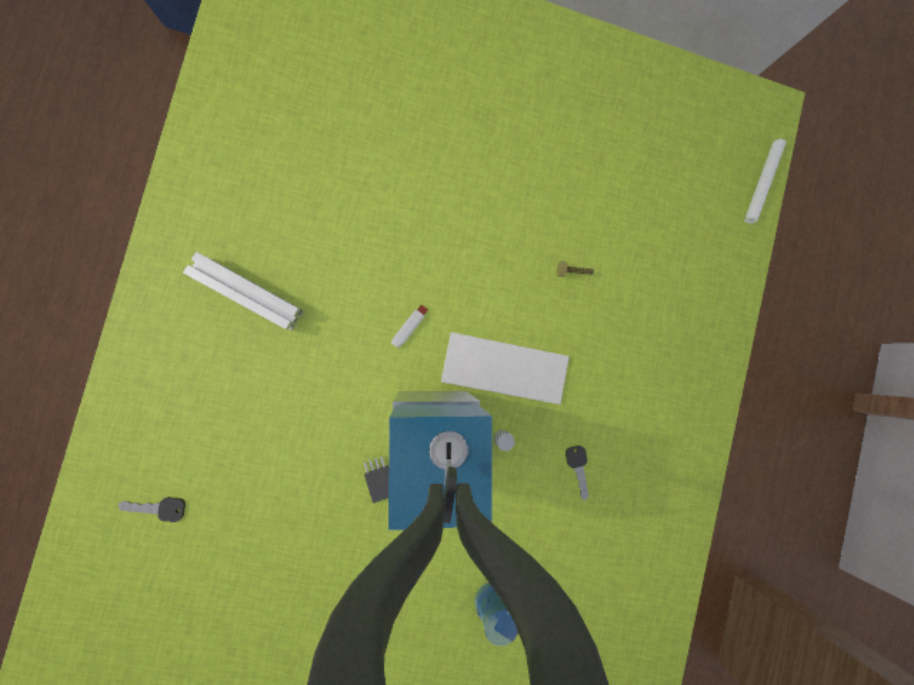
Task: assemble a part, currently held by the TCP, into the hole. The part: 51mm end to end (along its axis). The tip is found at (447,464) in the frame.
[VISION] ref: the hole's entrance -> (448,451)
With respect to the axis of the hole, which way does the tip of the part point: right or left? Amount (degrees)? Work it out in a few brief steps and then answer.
Tip at (447,464)
50 mm back along its center line: (449,501)
If it were straight, that would be at (457,501)
The difference has a component of 8.2 px left
At about 2.59 px/mm, that's 8.2 / 2.59 = 3.2 mm
Its back end leans asin(3.2 / 50) = 4° that way, so its tip points right
=> right, 4°
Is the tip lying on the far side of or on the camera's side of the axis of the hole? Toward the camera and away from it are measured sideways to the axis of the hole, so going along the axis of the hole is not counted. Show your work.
Tip at (447,464), hole at (448,451)
Gap along the axis ≈ 10.8 mm
Pushed straight in, it lands at (446,458)
Its miss has a component of 6.8 px away from the camera
Scale that way ≈ 1.8 px/mm
Offset = 6.8 / 1.8 = 3.8 mm
=> far side
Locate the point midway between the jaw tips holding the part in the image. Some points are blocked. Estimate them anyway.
(449,495)
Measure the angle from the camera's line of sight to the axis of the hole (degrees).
15°
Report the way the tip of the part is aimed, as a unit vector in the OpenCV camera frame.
[-0.04, 0.03, 1.00]
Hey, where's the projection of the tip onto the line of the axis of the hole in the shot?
(450,456)
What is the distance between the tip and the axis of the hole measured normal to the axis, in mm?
4.5 mm
